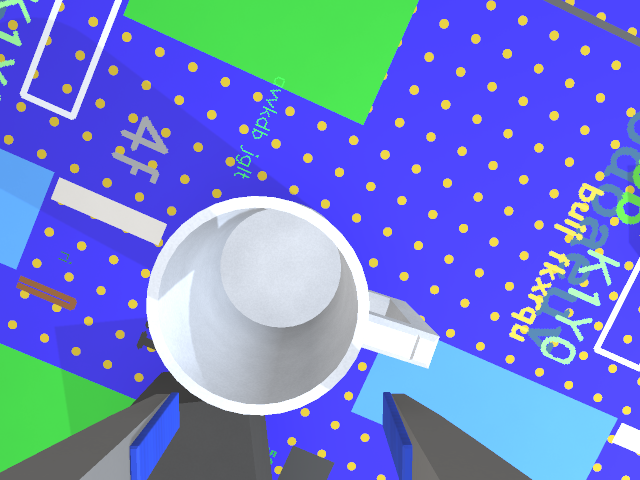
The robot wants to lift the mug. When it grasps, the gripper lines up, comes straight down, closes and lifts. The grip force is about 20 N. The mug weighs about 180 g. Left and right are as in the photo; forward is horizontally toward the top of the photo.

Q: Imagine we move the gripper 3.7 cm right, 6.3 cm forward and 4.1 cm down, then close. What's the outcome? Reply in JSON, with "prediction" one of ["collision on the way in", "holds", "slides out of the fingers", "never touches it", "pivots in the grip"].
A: {"prediction": "collision on the way in"}
